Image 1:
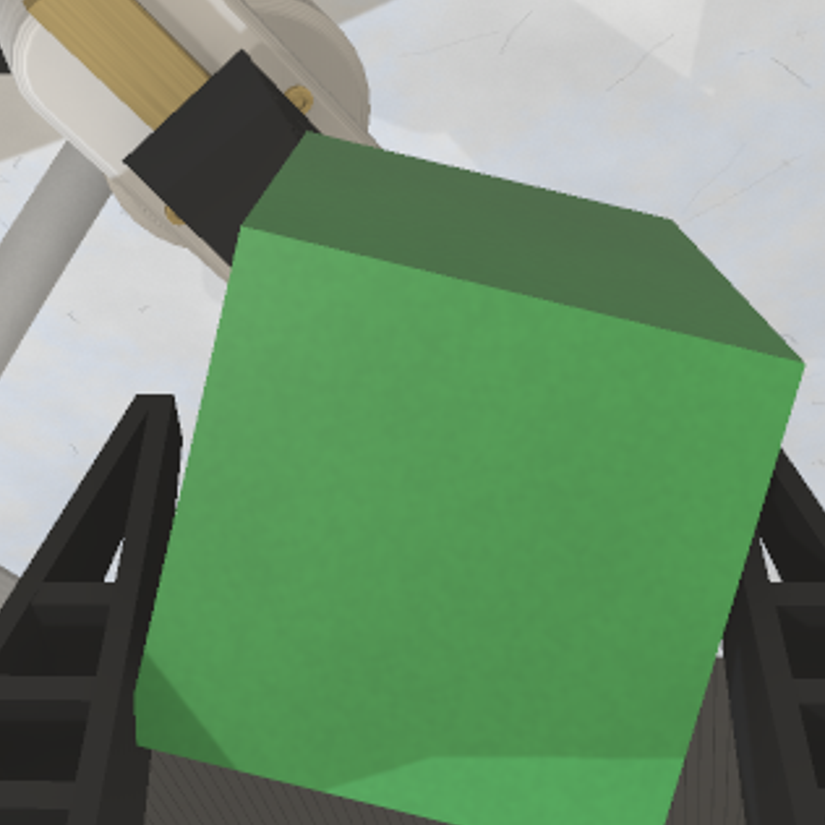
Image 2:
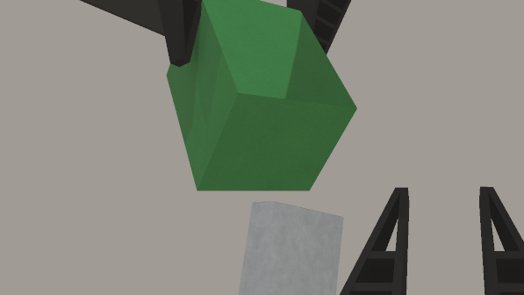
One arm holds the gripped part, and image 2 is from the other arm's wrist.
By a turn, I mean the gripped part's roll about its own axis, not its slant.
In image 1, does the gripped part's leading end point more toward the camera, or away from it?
away

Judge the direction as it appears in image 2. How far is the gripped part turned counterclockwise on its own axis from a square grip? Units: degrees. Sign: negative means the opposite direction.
+15

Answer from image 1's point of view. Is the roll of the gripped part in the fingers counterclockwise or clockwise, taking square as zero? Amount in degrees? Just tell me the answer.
15° clockwise

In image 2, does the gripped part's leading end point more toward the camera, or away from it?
toward

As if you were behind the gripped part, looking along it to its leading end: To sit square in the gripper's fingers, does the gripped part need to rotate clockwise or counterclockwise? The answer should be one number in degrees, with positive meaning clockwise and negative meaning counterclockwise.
-15

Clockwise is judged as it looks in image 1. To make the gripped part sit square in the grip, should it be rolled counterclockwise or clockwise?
counterclockwise
